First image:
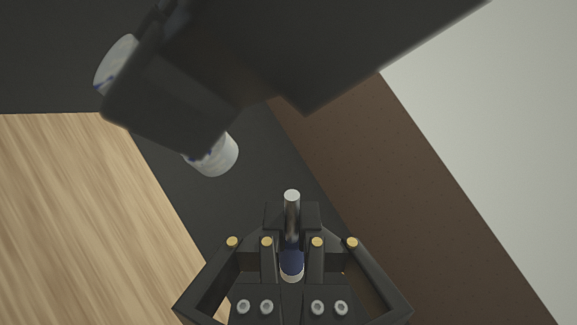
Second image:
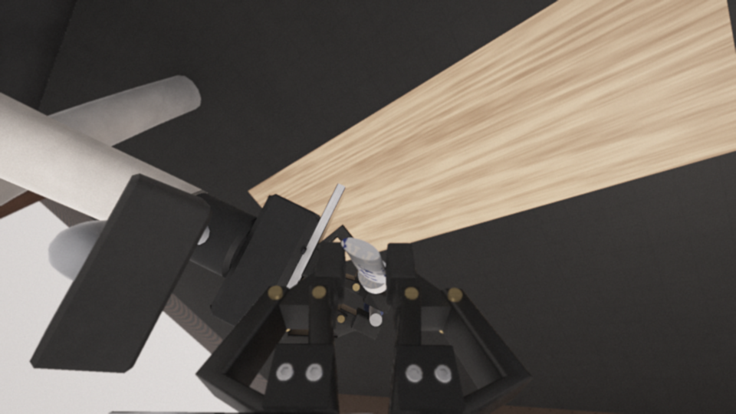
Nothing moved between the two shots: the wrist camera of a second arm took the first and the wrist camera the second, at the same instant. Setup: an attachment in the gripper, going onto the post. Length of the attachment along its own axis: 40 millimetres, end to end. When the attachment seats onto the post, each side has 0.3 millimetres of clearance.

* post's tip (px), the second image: [375, 319]
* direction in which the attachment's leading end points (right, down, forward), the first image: [0.29, 0.48, 0.83]
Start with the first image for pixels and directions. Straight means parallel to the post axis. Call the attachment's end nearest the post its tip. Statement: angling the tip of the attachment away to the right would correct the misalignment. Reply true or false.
false
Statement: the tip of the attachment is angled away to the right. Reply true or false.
true
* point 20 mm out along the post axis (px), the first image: [292, 161]
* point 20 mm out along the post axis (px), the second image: [377, 329]
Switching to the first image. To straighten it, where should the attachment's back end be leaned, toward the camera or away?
It should be leaned away from the camera.
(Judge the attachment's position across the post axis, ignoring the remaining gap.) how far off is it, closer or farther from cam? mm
closer, 8.3 mm
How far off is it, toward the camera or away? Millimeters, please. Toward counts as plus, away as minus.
+8.3 mm
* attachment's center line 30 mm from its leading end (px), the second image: [364, 257]
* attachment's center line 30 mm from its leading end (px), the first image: [150, 93]
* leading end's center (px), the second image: [376, 278]
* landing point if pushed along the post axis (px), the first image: [233, 217]
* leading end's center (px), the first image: [218, 157]
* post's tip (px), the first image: [292, 194]
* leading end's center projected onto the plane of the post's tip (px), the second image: [374, 272]
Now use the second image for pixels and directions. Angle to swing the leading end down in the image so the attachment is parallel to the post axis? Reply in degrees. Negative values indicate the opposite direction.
-23.3
